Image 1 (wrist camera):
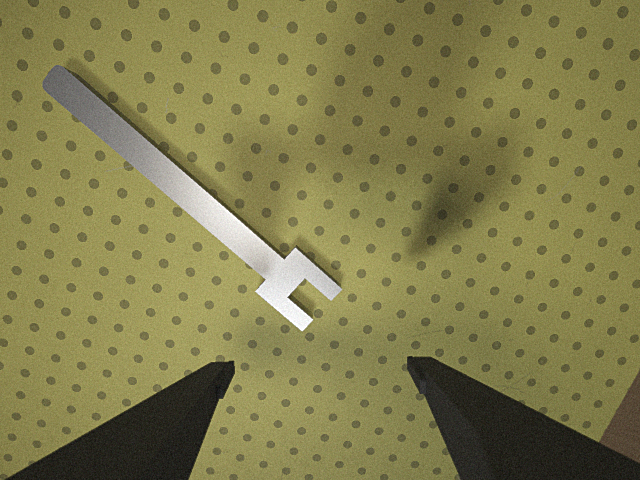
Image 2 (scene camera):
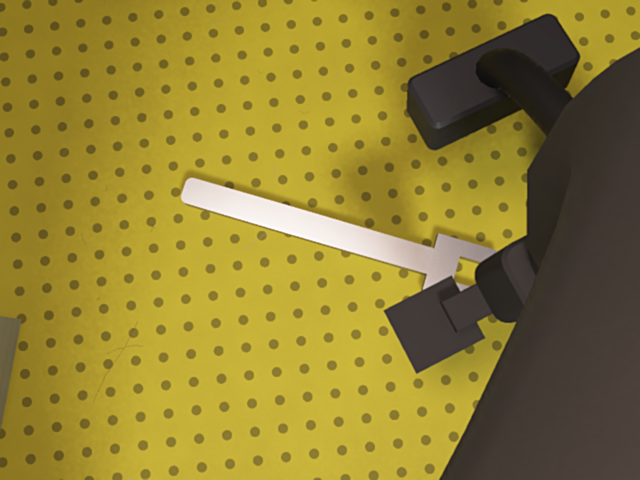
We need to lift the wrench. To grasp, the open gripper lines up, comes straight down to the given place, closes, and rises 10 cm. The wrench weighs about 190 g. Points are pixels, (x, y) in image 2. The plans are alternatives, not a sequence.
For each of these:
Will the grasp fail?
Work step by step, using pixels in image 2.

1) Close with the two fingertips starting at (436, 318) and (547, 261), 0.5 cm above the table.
Way in: clear.
The fingers overlap it by 0.4 cm from their tips.
They meet a corner or a slope.
That's too steep for friction to hold.
Answer: Yes

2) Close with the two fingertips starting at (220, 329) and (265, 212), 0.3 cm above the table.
Way in: a finger hits the wrench at (269, 211).
Answer: Yes
